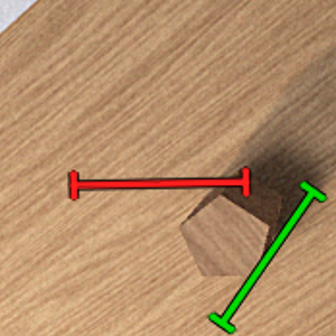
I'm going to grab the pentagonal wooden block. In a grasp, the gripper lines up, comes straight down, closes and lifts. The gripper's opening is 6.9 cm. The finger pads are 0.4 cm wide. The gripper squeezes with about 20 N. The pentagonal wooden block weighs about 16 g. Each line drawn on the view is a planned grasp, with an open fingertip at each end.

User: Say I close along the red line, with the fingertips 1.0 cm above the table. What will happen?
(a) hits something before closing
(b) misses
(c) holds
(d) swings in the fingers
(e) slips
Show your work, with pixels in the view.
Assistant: Open fingertips: (73, 185) and (245, 181)
Way in: a finger hits the pentagonal wooden block at (233, 202).
Answer: a
